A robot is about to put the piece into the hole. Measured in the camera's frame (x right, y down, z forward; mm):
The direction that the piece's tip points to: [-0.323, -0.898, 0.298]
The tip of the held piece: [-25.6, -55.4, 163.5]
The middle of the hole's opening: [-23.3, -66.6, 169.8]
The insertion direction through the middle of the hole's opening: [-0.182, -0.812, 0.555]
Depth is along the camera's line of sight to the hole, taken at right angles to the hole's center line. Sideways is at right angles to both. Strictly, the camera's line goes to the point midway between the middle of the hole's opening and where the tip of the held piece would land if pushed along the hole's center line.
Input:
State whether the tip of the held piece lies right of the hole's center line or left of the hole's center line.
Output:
Left
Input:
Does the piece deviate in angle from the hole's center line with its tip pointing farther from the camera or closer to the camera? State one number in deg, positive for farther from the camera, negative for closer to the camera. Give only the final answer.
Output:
-15.5
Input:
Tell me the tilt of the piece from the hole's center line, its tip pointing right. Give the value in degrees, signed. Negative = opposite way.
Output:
-8.4
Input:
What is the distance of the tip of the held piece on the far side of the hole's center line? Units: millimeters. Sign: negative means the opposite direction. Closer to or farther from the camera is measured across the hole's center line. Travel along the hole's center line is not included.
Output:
1
